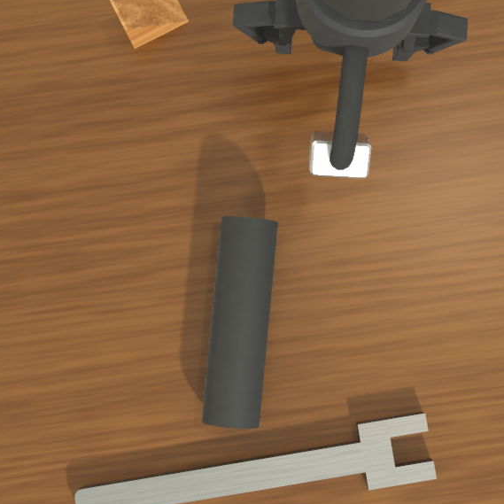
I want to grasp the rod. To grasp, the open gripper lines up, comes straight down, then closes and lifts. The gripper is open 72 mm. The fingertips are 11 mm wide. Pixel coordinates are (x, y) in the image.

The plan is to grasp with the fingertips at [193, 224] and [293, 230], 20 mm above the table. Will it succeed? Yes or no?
Yes
